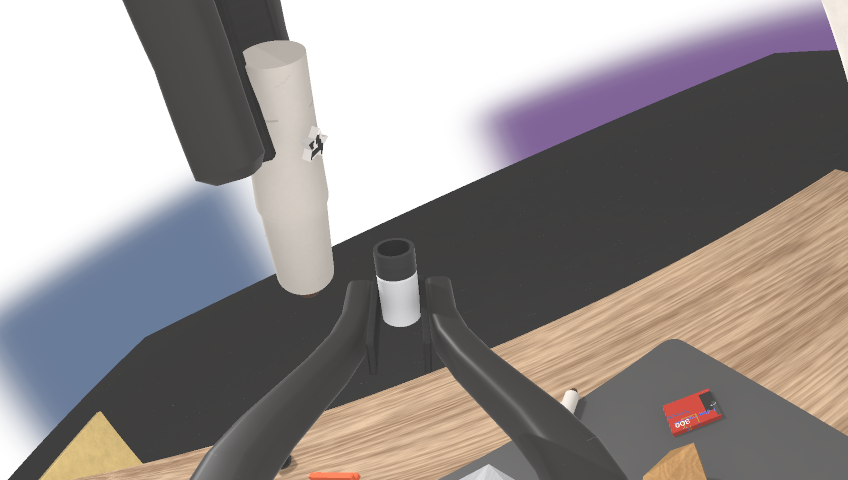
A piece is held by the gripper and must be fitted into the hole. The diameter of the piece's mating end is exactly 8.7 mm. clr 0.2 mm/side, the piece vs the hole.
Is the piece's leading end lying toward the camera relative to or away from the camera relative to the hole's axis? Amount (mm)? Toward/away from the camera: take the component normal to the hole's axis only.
21.1 mm toward

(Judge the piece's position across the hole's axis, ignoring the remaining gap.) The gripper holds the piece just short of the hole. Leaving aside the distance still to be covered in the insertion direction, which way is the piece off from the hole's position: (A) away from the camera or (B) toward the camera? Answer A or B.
B

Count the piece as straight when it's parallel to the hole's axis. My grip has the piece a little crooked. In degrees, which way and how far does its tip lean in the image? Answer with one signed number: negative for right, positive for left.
4°

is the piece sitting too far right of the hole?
no

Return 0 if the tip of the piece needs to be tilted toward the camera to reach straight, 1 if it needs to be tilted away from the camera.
0

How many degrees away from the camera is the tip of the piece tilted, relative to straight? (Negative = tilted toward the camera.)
21°

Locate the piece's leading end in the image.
[308, 287]

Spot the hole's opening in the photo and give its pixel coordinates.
[393, 247]

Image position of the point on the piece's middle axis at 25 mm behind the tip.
[293, 208]

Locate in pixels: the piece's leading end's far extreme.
[308, 278]

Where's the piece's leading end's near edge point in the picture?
[309, 297]

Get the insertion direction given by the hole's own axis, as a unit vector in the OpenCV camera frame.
[0.07, 0.88, 0.47]

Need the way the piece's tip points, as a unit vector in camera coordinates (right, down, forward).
[-0.08, 0.67, 0.74]

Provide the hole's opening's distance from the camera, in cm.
12.5 cm

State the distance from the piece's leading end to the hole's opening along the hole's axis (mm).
5.2

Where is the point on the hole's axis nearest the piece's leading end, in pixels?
[391, 231]

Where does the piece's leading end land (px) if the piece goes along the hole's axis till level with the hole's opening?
[313, 306]
